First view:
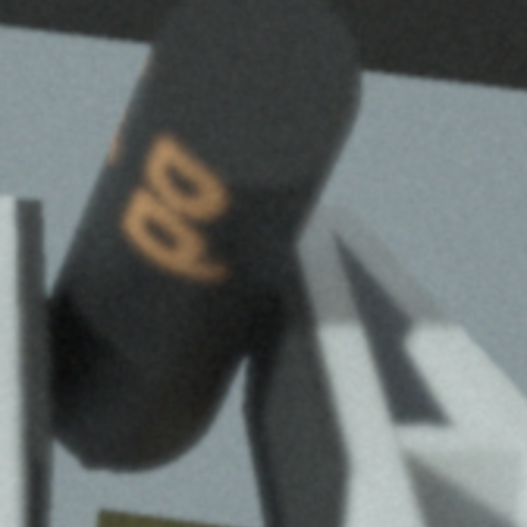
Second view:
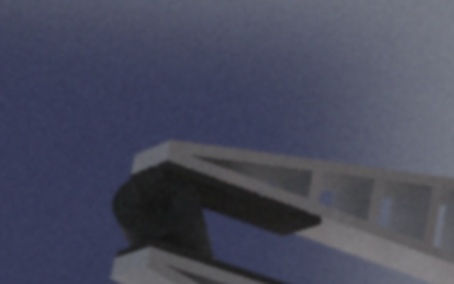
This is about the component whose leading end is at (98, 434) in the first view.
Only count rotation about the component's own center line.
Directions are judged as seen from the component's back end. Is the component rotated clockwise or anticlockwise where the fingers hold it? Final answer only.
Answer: clockwise

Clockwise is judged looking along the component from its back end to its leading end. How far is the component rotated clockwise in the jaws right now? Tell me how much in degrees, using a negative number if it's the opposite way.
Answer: 16
